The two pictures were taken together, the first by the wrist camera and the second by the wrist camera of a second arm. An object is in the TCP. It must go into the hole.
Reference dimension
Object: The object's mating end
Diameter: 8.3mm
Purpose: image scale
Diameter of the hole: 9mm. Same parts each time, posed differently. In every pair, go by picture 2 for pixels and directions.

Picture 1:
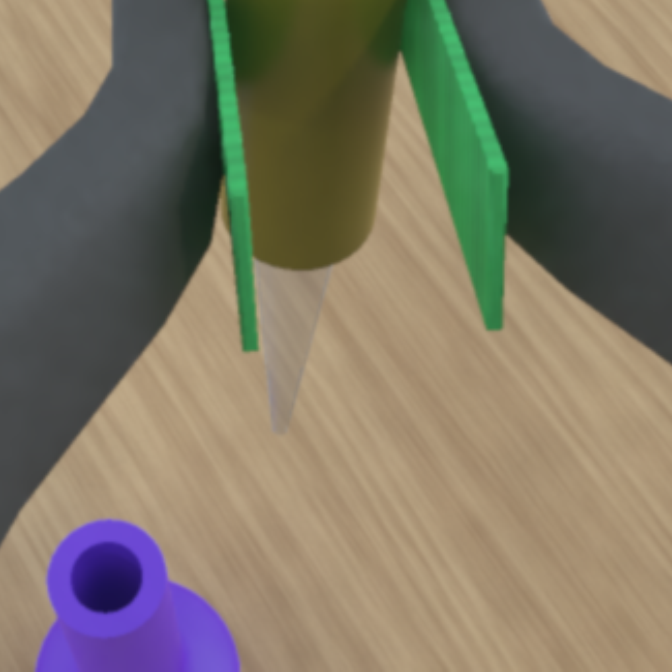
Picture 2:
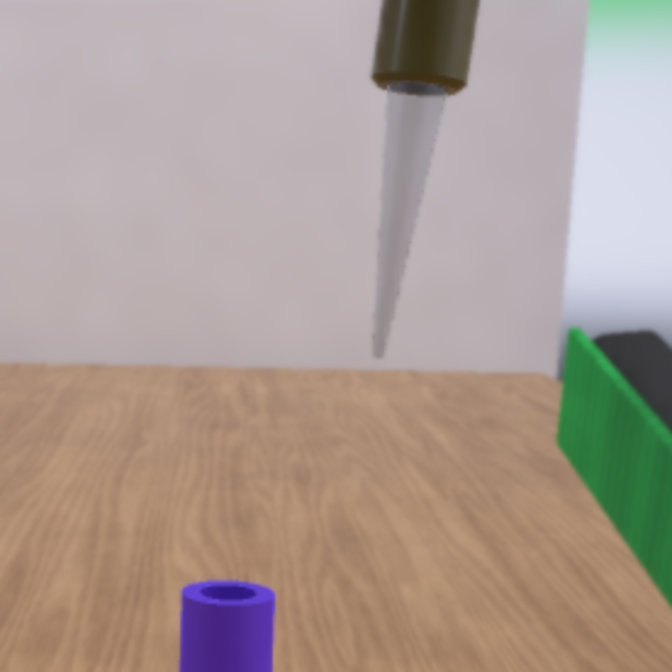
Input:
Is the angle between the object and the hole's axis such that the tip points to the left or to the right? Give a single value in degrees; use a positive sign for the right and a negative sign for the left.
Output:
-5
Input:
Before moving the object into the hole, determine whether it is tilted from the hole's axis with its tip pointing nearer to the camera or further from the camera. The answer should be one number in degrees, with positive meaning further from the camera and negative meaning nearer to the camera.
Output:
-4
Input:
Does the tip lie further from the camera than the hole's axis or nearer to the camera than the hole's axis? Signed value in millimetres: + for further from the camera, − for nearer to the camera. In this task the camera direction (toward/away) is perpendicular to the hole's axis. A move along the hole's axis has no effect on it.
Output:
-7.0
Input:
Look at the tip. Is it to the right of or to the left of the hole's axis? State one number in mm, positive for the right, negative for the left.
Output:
20.8

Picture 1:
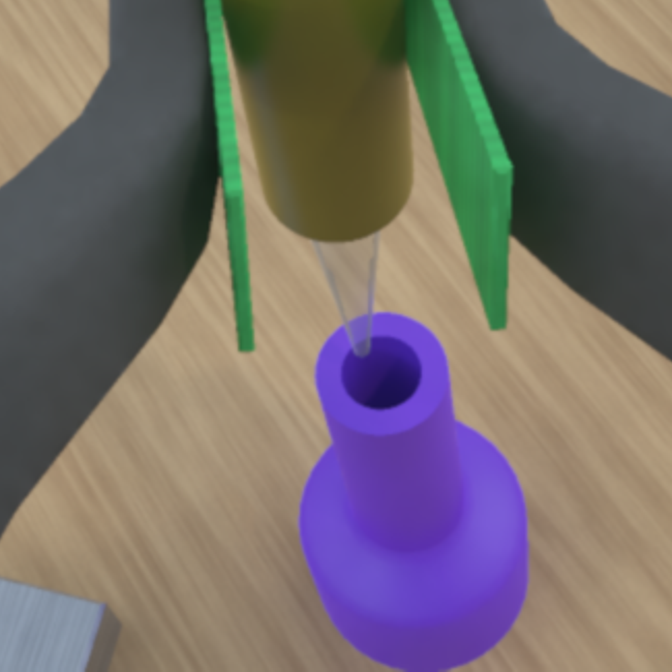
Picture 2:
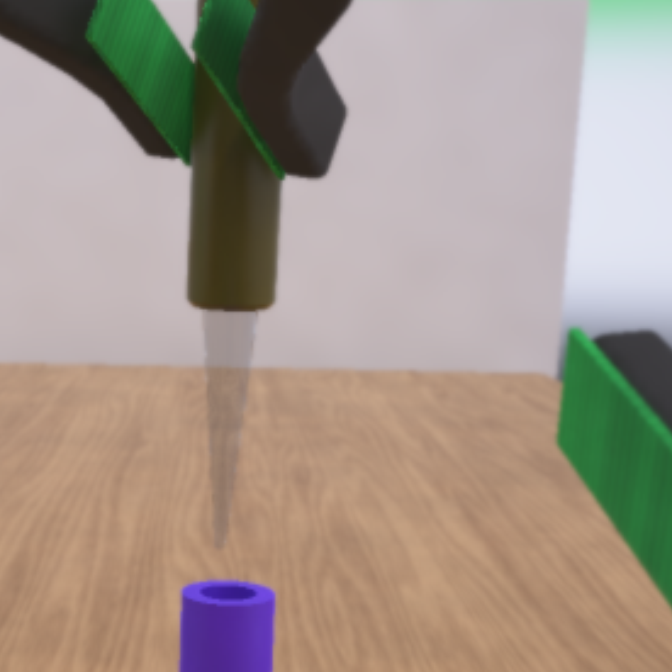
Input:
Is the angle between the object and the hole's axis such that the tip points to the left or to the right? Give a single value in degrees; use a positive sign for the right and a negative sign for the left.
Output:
-1
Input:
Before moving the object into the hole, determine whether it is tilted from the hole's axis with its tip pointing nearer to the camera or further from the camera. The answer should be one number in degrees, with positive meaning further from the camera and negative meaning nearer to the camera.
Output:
3
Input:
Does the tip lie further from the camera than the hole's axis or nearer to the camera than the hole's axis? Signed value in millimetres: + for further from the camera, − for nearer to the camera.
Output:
0.3
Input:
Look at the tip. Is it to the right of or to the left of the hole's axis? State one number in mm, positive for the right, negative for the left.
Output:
-1.5

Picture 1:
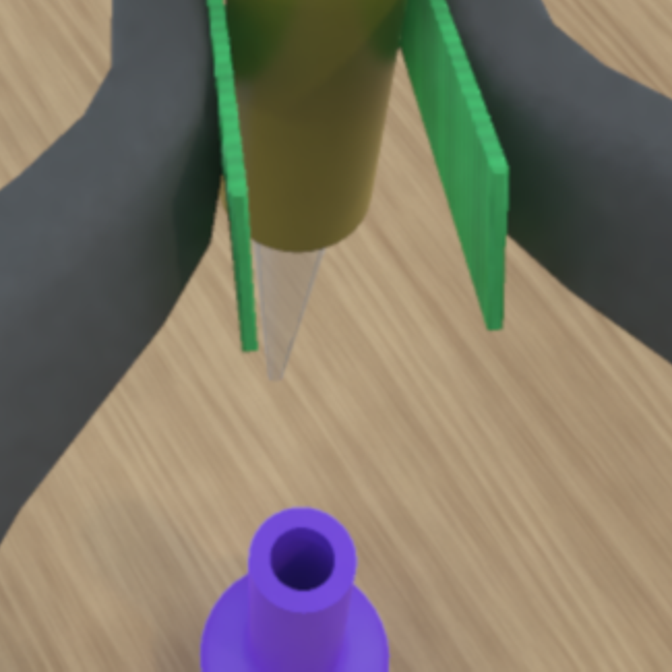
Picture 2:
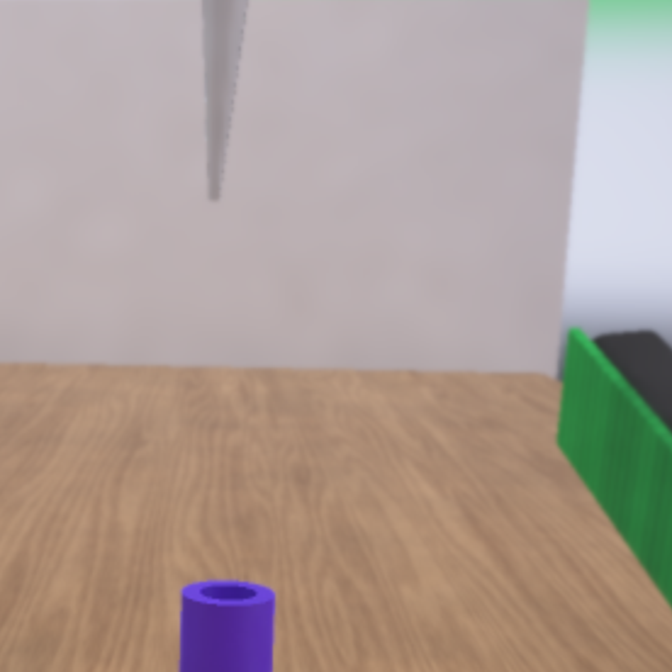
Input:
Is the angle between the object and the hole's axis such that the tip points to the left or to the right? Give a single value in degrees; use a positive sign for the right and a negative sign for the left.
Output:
-2
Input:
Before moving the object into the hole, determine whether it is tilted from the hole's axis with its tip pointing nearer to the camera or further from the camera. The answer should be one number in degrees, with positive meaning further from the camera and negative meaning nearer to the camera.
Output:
1
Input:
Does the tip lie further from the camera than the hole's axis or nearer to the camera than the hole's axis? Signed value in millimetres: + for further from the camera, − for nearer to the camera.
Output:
2.1
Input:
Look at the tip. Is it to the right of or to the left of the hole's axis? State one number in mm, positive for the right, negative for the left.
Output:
-4.1

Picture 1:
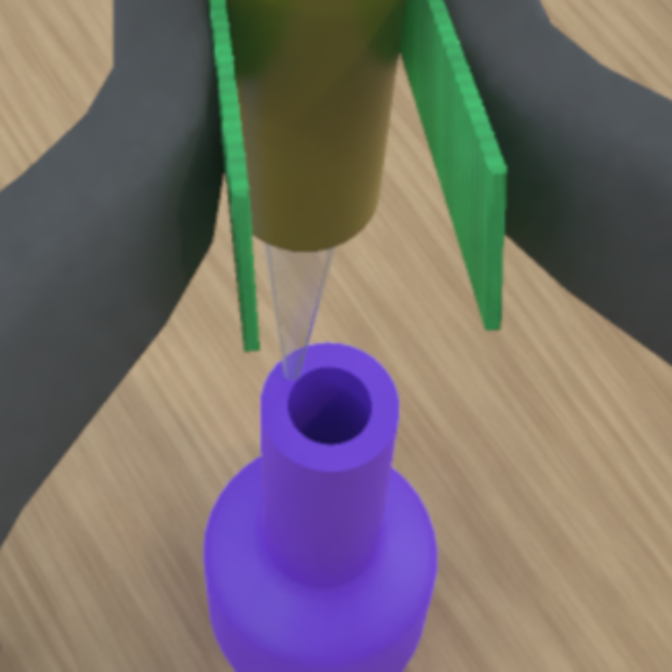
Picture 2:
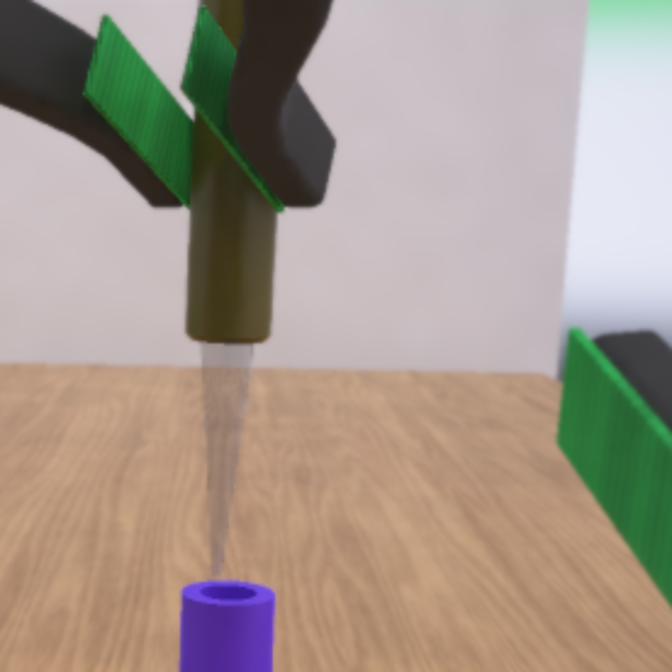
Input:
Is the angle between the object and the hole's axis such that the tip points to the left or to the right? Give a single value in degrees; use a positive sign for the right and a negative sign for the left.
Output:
-1
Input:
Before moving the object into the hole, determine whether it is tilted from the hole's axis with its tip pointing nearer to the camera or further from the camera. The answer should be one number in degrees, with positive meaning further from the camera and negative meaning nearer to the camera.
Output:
0
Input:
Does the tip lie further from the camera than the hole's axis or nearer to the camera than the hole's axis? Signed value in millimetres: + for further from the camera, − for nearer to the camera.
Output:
4.5
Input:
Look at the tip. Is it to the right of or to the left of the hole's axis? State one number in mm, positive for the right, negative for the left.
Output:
-1.9

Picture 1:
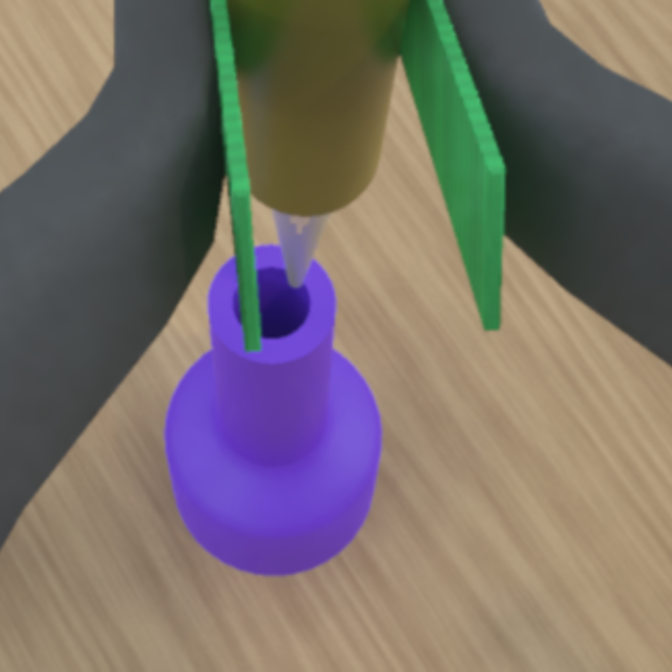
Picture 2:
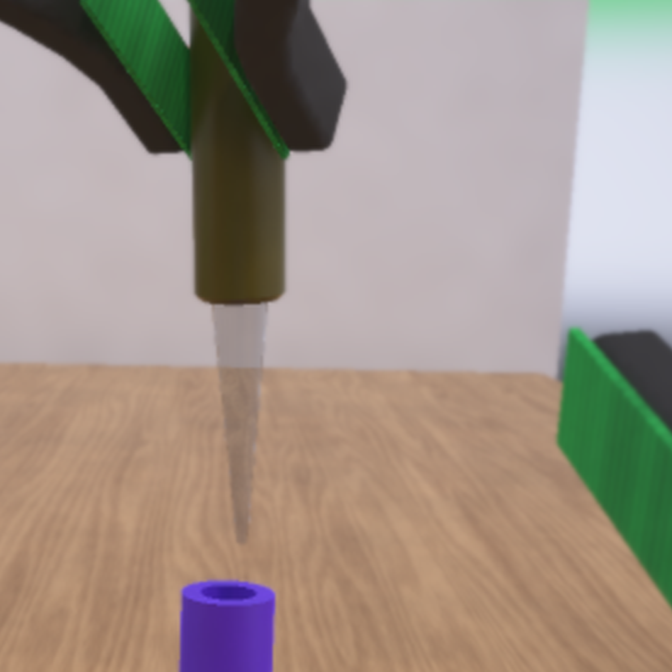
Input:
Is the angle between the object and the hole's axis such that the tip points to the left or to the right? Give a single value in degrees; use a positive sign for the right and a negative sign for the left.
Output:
2
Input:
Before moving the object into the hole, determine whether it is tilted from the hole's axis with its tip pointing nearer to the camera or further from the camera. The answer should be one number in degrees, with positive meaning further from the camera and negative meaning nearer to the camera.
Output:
5
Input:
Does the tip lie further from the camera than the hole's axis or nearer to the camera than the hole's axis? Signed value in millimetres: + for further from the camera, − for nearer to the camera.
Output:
-2.2
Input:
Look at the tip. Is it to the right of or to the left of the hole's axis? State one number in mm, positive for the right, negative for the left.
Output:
1.8
